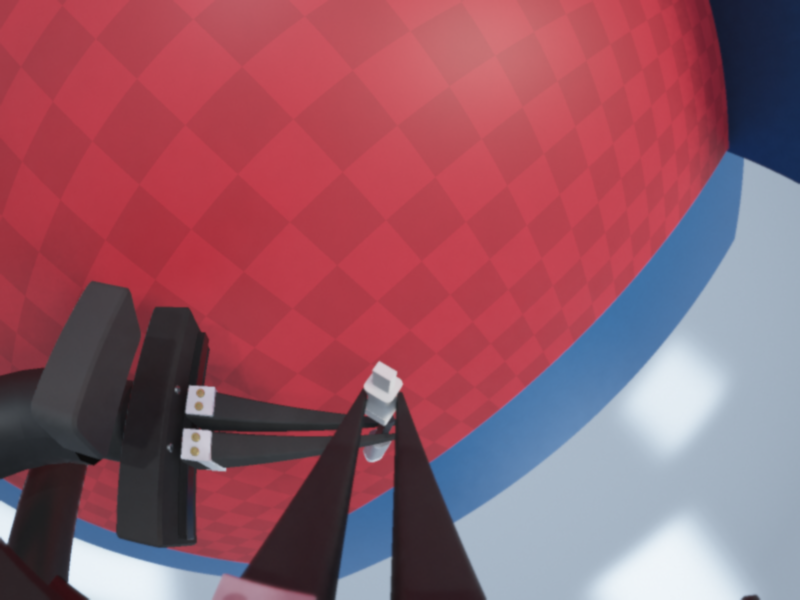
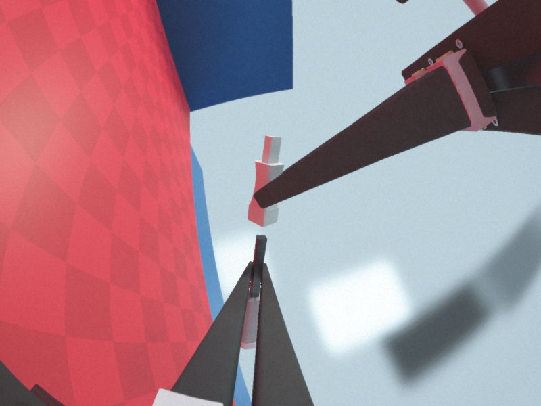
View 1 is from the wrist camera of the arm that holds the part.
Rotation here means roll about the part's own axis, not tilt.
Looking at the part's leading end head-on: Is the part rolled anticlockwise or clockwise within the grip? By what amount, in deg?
anticlockwise, 27.2°
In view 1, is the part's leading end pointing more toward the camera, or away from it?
away
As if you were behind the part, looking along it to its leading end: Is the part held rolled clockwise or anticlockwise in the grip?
clockwise
